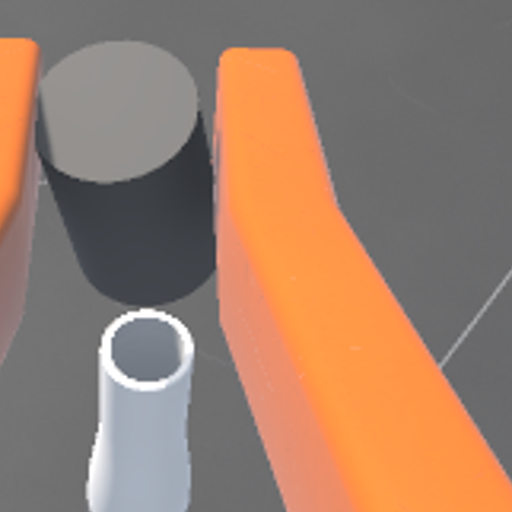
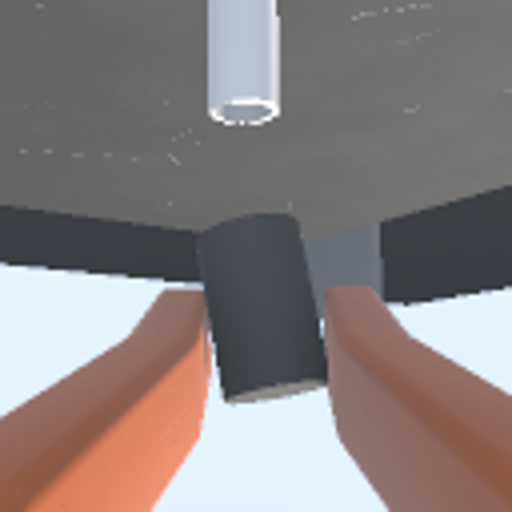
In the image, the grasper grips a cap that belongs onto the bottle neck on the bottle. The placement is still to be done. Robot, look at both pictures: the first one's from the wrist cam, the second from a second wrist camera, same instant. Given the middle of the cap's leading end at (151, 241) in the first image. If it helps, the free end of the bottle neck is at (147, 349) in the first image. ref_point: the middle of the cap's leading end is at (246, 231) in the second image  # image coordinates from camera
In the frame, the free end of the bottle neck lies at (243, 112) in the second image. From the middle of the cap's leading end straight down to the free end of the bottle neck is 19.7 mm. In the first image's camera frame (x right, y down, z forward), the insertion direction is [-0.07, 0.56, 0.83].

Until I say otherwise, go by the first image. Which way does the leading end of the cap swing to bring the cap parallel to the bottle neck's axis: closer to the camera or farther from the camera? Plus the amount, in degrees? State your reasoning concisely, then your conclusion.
If it were straight, the cap would be seen about 34° from end-on
It's seen about 31° from end-on
Its rear end leans 34 - 31 = 3° closer to the camera, so its leading end points farther from the camera
So: 3° closer
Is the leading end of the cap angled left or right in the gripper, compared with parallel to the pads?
right
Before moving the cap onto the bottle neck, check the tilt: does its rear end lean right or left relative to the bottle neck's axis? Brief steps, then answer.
Leading end at (151, 241)
20 mm back along its center line: (124, 148)
If it were straight, that would be at (157, 137)
The difference has a component of 31.9 px left
At about 9.31 px/mm, that's 31.9 / 9.31 = 3.4 mm
Its rear end leans asin(3.4 / 20) = 10° that way, so its leading end points right
So: left
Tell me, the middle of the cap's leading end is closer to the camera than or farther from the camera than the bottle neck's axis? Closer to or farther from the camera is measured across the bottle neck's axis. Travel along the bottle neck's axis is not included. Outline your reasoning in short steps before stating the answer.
The first image: leading end at (151, 241), bottle neck at (147, 349)
The second image: leading end at (246, 231), bottle neck at (243, 112)
Let g be the gap along the axis, d the offset away from the first image's camera, and s the offset to the right in the first image
s ≈ -0.3 mm
In the first image it looks 12.7 mm out along the axis: 0.5 g + 0.86 d = 12.7
In the second image it looks 19.6 mm out along the axis: 0.94 g + 0.34 d = 19.6
Solving: g = 19.6 mm, d = 3.3 mm
So: farther
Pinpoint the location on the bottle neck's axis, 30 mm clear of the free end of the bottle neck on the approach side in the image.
(155, 213)
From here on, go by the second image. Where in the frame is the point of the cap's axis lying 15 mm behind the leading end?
(263, 318)
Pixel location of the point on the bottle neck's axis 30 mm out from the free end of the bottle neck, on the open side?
(245, 289)
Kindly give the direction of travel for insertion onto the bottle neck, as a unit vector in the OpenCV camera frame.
[0.00, -0.98, 0.19]
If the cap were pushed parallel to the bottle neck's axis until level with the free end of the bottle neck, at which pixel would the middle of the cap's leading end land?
(245, 119)
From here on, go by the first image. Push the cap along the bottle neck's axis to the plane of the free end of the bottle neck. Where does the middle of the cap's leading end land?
(146, 326)
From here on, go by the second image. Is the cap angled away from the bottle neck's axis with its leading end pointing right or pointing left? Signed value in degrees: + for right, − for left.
-10
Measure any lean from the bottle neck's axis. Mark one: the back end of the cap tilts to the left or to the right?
right
